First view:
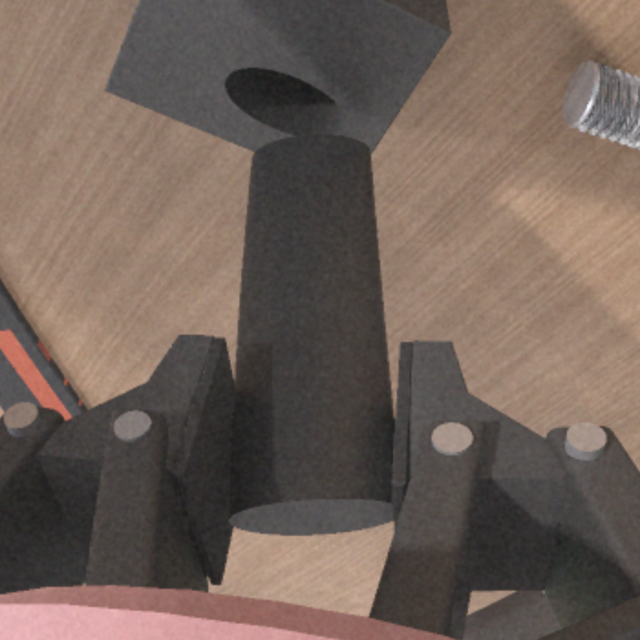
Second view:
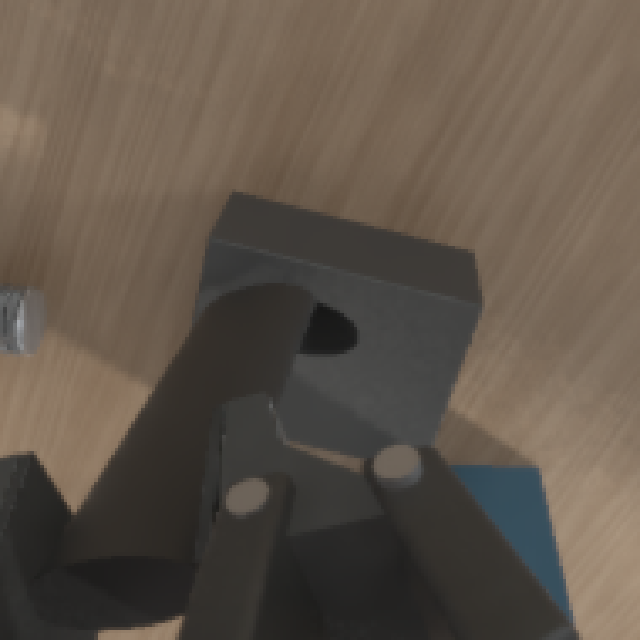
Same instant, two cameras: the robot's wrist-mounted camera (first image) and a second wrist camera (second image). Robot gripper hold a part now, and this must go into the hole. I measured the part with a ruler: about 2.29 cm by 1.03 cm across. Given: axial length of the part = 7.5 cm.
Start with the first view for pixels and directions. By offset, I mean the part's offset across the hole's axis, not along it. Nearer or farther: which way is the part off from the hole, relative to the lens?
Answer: Farther

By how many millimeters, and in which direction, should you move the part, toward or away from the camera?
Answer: 7 mm toward the camera

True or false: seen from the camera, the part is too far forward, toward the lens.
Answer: False

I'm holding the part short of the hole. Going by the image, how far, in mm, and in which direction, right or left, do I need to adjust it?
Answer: 6 mm, left

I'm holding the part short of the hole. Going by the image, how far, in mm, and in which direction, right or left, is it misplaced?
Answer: 6 mm, right

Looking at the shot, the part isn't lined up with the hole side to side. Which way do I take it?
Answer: Left

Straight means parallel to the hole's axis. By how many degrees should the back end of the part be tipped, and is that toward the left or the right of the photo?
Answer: 3°, toward the left.

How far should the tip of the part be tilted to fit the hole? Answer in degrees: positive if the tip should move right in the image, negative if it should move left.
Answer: +3°

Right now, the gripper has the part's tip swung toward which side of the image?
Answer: Left

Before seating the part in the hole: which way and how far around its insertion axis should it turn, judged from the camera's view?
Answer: clockwise 30°

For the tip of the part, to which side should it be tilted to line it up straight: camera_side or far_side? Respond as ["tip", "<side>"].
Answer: ["tip", "far_side"]

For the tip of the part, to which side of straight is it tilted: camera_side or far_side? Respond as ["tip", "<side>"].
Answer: ["tip", "camera_side"]
